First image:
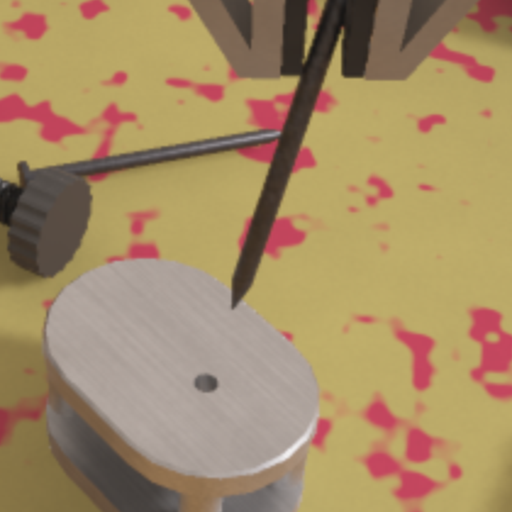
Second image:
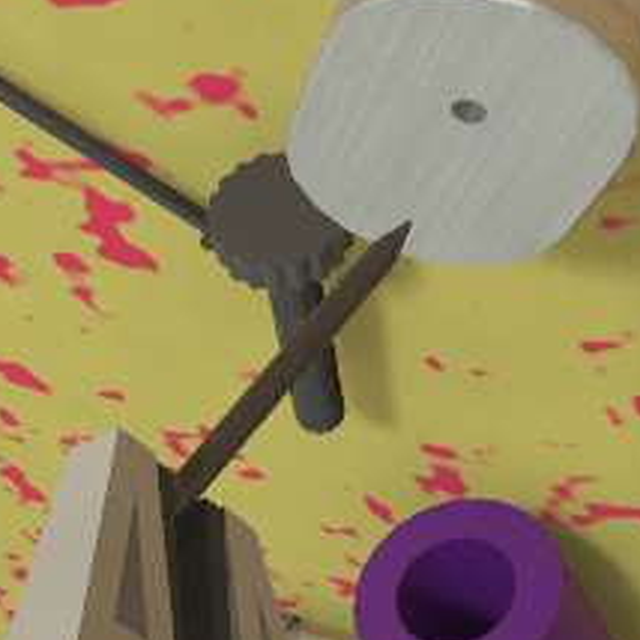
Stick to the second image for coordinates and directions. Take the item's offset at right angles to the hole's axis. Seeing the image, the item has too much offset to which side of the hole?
The left
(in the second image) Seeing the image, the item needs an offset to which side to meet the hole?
The right
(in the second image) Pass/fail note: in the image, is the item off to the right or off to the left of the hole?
Off to the left
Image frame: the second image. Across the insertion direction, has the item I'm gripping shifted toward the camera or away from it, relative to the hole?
It has shifted toward the camera.
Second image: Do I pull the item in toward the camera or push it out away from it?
Push it out away from the camera, 1 mm.
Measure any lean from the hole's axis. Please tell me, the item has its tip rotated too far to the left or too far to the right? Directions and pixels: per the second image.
Too far to the right.
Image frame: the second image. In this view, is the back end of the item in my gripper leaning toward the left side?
Yes
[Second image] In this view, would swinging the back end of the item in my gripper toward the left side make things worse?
Yes
